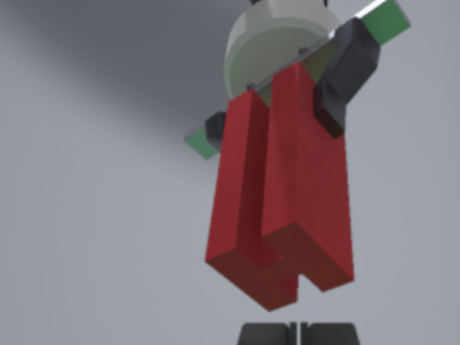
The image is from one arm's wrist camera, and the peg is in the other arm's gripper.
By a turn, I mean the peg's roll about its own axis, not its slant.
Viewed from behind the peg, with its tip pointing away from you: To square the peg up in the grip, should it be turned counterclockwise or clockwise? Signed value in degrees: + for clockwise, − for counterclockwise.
3.9
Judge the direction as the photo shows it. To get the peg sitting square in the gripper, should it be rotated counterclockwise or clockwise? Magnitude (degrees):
Counterclockwise, 3.9 deg
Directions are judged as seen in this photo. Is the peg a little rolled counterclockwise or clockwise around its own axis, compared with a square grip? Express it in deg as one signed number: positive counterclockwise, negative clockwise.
-3.9
